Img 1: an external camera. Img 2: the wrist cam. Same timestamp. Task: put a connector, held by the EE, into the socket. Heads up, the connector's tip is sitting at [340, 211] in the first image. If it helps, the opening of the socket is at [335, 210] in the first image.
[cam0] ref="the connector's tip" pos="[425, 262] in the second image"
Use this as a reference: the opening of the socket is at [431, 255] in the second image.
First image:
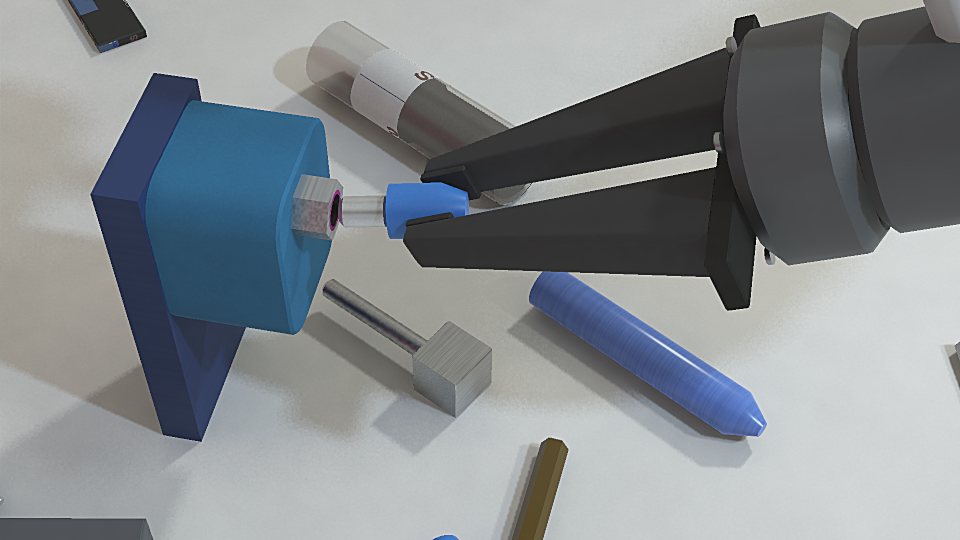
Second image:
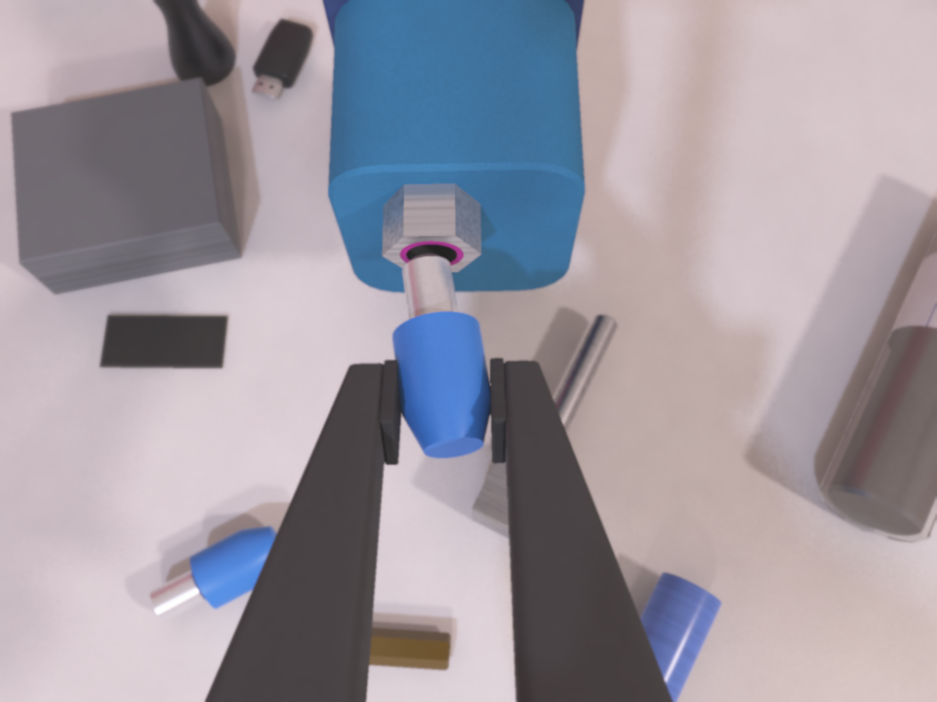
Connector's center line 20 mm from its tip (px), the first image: [411, 210]
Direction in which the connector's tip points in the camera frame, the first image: [-0.99, 0.01, 0.10]
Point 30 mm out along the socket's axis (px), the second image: [431, 415]
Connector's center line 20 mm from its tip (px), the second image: [440, 363]
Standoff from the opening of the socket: 2 mm
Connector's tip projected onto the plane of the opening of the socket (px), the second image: [425, 253]
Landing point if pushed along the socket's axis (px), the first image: [333, 210]
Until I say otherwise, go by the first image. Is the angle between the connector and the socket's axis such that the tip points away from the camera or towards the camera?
Towards
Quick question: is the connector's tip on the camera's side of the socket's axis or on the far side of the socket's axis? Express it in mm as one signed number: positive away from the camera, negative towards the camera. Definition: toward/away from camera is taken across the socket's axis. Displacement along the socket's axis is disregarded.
-1
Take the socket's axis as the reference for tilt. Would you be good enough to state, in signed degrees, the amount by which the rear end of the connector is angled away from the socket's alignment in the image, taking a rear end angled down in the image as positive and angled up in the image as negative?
-9°
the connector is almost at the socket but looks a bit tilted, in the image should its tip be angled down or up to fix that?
its tip should be angled up.
